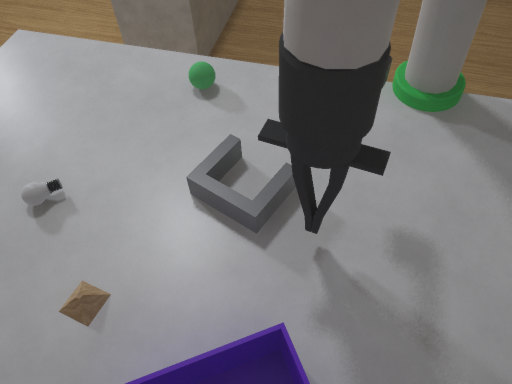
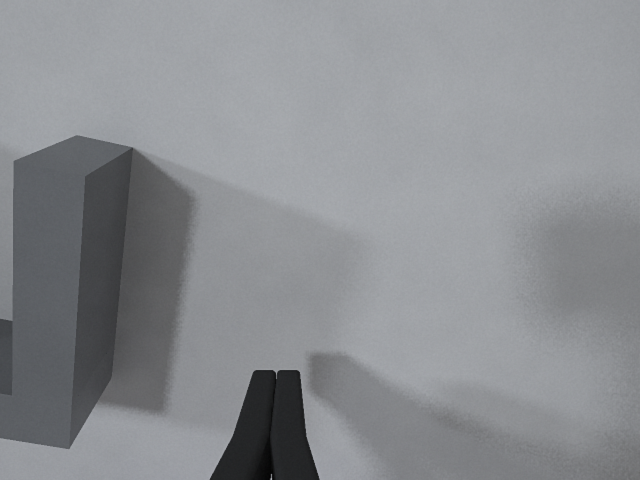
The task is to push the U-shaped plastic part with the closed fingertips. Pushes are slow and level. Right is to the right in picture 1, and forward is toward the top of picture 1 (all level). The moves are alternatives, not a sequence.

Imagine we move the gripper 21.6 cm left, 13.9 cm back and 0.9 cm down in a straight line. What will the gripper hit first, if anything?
Nothing

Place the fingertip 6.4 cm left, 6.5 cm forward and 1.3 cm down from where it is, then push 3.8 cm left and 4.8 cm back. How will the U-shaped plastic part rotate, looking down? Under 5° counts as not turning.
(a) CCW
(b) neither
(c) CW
c

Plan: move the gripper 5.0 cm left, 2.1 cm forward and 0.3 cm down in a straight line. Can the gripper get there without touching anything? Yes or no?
No

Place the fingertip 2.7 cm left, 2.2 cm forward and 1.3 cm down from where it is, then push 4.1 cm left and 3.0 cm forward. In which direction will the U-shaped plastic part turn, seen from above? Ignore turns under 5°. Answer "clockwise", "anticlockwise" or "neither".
neither

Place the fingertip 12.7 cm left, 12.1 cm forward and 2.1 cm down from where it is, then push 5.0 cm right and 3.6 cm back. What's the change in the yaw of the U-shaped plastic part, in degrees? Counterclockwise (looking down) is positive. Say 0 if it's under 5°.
-14

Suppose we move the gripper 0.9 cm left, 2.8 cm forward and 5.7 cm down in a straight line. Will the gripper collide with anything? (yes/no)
yes

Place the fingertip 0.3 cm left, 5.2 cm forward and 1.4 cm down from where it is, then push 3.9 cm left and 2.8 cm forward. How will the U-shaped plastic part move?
It slides, and turns counterclockwise by about 20° (seen from above).

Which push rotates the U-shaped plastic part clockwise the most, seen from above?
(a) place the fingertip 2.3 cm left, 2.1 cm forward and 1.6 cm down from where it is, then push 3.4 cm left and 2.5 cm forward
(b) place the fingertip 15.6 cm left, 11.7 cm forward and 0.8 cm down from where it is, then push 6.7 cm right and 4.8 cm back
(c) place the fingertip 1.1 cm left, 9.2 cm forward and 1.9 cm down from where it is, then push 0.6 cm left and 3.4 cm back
(c)

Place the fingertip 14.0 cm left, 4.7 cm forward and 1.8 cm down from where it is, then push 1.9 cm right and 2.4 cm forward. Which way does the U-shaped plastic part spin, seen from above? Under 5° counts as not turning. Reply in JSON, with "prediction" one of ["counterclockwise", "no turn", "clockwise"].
{"prediction": "clockwise"}

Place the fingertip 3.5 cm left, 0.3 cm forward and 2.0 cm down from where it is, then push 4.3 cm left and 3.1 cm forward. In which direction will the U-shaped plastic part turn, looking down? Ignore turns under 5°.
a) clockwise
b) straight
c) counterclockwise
a

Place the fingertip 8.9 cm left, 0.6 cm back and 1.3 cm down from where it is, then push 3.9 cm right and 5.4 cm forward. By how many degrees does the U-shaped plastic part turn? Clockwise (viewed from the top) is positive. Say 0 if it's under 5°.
-32

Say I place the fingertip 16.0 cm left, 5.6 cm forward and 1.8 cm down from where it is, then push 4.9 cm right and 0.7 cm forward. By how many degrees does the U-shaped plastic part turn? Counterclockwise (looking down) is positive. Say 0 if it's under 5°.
-15

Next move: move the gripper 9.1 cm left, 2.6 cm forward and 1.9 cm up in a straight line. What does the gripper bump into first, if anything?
Nothing
